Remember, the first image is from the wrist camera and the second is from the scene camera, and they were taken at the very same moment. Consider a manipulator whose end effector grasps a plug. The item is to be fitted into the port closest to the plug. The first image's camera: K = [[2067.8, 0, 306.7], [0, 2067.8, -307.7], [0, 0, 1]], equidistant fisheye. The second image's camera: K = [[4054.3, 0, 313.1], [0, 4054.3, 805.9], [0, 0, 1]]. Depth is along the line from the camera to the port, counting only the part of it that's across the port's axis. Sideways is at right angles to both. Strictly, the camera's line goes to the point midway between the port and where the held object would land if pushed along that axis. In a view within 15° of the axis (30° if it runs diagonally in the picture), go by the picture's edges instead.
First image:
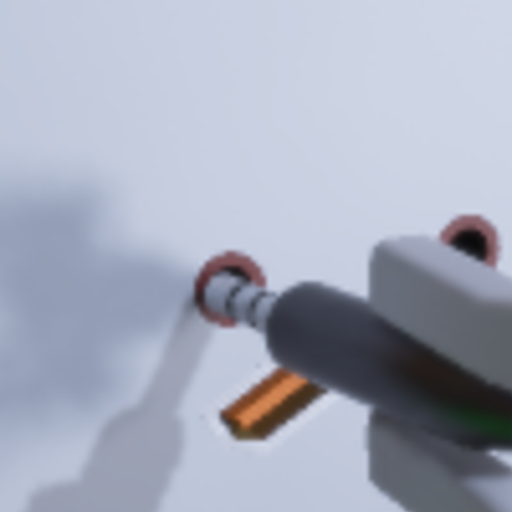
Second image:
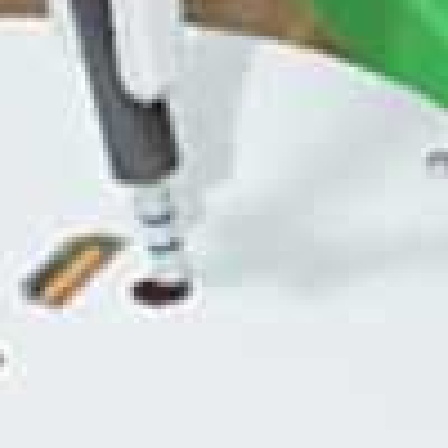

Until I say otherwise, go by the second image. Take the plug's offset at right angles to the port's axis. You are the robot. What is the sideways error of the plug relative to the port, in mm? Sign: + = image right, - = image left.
+1.3 mm
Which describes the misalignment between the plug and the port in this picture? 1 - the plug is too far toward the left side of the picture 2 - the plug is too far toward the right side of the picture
2
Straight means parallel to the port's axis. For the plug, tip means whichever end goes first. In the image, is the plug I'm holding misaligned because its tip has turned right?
Yes
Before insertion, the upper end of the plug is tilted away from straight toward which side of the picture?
Left
